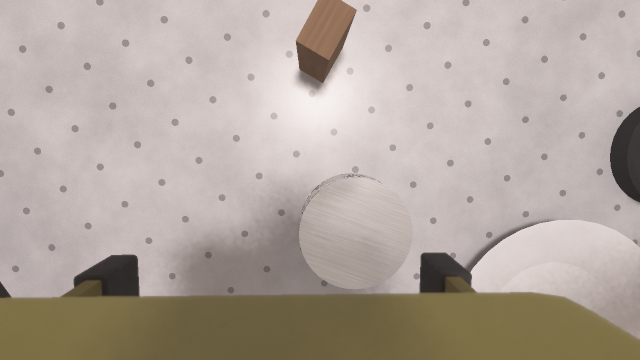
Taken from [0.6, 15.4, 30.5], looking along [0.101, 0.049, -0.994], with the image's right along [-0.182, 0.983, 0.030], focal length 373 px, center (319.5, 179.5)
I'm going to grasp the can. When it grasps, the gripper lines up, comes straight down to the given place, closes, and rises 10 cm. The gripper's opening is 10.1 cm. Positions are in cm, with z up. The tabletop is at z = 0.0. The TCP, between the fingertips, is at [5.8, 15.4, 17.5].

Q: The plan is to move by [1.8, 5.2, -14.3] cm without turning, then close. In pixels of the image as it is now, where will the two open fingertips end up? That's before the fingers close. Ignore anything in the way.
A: [291, 242] and [425, 241]

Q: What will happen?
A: It's held firmly, and lifts cleanly.

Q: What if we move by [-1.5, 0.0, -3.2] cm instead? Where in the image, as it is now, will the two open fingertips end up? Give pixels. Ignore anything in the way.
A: [176, 219] and [405, 218]

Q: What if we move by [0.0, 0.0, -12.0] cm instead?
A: [219, 213] and [367, 213]

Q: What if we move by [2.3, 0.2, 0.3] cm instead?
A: [132, 345] and [413, 341]

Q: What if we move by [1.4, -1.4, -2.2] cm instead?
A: [125, 287] and [366, 284]

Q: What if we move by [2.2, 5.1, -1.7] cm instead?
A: [274, 334] and [513, 331]

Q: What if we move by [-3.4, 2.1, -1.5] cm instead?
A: [221, 192] and [476, 192]
